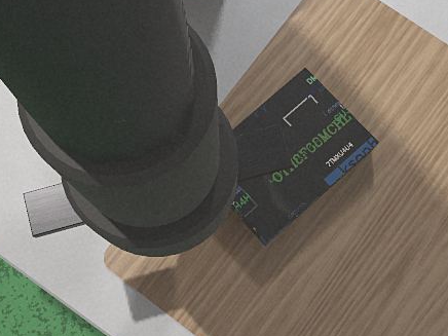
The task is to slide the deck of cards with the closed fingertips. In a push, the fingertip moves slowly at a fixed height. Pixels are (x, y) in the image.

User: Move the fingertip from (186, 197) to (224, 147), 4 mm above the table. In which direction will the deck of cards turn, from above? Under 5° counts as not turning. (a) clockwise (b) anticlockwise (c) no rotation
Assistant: a
